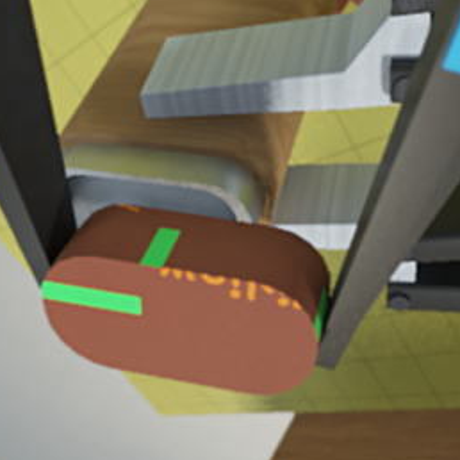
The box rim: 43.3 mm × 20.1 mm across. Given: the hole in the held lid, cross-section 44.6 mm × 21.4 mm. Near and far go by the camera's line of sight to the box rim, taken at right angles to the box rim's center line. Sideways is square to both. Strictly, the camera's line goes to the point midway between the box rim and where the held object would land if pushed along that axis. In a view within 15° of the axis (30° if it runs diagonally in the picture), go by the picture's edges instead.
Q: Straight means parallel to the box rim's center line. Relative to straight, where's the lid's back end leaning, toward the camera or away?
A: It's leaning toward the camera.
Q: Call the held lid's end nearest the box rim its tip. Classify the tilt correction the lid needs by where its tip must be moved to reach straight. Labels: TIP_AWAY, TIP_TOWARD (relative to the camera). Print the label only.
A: TIP_TOWARD
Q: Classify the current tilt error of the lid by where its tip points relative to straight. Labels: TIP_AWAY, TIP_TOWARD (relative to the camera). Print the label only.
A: TIP_AWAY
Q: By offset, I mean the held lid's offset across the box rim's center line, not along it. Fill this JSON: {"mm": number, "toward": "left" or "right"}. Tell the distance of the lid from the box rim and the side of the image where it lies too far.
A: {"mm": 13.6, "toward": "right"}
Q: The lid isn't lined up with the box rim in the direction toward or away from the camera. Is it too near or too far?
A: Too near
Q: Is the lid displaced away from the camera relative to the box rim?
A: No
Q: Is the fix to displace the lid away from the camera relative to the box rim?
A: Yes
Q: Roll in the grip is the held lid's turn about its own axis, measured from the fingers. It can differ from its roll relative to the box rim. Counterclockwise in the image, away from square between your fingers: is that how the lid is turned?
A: Yes
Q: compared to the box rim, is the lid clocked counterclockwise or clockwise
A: clockwise
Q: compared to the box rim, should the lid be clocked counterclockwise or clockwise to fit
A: counterclockwise
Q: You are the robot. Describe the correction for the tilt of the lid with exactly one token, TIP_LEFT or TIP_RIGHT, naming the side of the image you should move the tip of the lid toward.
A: TIP_LEFT
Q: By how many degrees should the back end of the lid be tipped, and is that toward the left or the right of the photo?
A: 3°, toward the right.
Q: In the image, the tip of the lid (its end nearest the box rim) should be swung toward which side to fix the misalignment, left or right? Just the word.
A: left
